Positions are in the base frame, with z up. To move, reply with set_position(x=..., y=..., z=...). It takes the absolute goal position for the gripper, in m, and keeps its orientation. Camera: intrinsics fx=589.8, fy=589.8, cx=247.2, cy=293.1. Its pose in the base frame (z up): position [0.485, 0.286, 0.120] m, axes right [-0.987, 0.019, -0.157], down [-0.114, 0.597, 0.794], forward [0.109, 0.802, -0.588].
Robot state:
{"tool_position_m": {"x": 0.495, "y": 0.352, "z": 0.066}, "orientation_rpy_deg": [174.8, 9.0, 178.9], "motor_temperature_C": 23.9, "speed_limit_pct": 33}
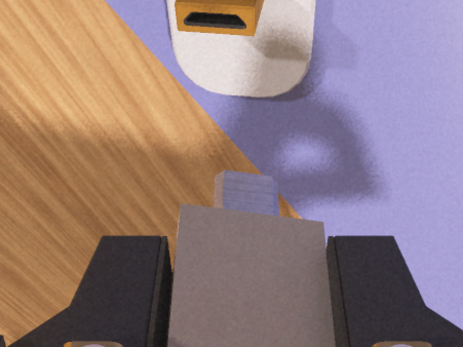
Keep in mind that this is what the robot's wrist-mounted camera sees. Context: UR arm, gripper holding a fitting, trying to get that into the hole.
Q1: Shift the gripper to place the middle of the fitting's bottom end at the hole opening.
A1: set_position(x=0.506, y=0.342, z=0.036)
